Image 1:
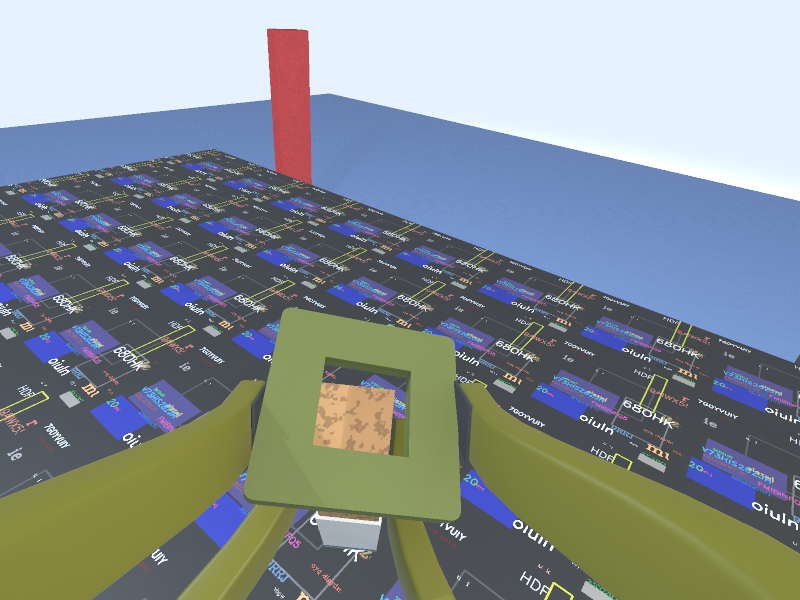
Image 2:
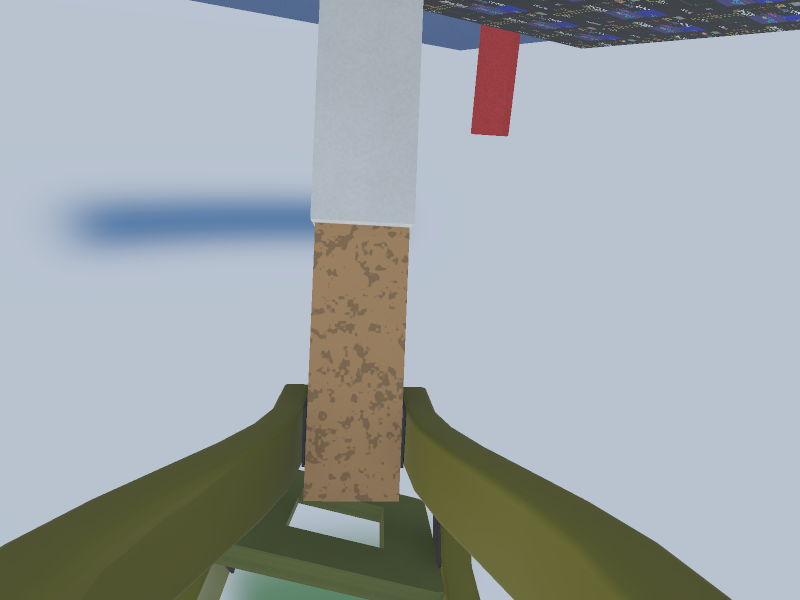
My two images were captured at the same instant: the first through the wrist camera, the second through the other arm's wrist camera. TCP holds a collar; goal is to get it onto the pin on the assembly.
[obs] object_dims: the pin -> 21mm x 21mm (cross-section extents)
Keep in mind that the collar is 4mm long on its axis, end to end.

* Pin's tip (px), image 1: (351, 422)
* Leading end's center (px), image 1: (361, 411)
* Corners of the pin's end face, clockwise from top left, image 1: (317, 381), (394, 390), (387, 468), (302, 459)
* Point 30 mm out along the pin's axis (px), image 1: (349, 367)
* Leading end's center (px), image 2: (339, 515)
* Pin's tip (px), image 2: (352, 483)
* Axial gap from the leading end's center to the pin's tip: 7.7 mm
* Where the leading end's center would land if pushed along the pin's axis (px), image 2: (340, 483)
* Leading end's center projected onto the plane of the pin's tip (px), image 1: (361, 423)

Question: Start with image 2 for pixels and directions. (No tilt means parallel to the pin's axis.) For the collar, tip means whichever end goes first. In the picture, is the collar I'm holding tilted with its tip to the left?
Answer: No

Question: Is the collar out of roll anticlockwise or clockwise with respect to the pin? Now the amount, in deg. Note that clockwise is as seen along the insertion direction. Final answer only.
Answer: 3° anticlockwise

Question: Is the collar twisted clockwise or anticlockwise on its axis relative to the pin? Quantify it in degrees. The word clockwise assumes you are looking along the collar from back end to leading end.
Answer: 3° anticlockwise

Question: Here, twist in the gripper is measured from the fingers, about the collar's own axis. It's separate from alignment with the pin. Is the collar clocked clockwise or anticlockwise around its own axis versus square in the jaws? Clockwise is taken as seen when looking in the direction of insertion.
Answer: Clockwise
